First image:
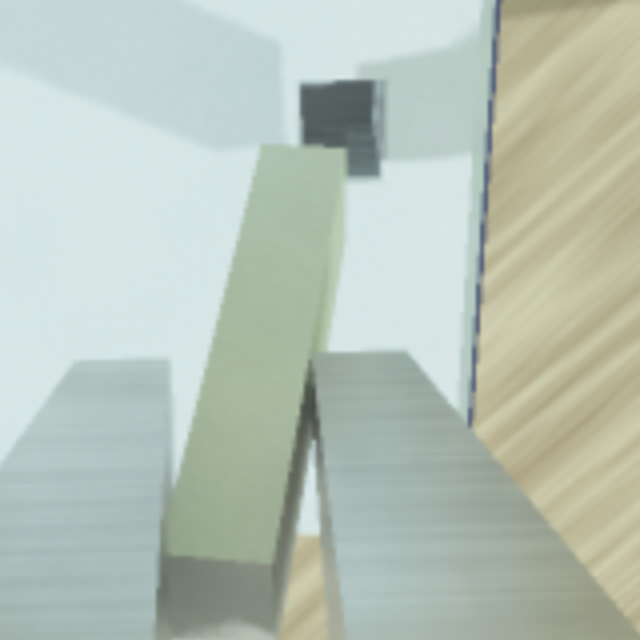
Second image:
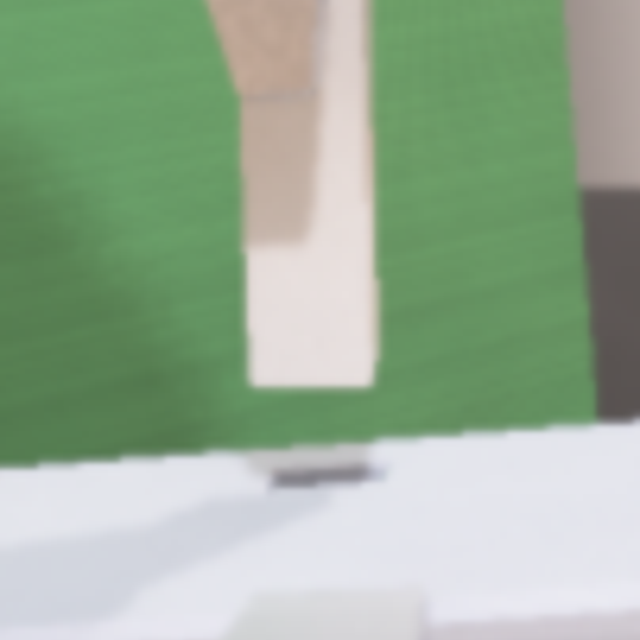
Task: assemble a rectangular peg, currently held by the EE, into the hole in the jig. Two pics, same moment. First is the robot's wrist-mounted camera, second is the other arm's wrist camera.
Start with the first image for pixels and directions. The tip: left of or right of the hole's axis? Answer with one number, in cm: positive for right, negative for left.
-0.43
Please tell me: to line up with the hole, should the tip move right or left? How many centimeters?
Right, 0.43 cm
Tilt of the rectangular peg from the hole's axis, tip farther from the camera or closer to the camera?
Closer
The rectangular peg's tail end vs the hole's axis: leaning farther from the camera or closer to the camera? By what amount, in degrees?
Farther, 4°
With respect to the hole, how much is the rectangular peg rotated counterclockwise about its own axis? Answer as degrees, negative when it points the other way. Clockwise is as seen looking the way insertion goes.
0
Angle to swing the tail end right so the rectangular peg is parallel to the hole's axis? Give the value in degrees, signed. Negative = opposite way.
10
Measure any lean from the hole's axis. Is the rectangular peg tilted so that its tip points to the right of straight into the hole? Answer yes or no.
yes
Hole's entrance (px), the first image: (342, 132)
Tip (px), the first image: (304, 193)
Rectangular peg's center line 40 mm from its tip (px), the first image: (238, 513)
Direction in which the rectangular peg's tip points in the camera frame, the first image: [0.15, -0.63, 0.77]
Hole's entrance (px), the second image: (327, 474)
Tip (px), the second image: (314, 369)
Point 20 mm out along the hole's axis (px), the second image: (305, 259)
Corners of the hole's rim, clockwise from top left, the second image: (274, 469), (390, 460), (382, 480), (263, 489)
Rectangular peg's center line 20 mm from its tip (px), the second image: (308, 155)
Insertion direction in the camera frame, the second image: [0.08, 0.97, 0.22]
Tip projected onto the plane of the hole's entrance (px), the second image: (326, 485)
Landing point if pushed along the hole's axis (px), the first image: (298, 137)
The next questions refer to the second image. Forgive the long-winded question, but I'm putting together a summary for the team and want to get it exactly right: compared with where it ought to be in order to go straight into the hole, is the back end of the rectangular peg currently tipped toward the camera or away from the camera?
Toward
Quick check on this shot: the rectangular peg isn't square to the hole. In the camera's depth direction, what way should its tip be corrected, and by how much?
Toward the camera, 11°
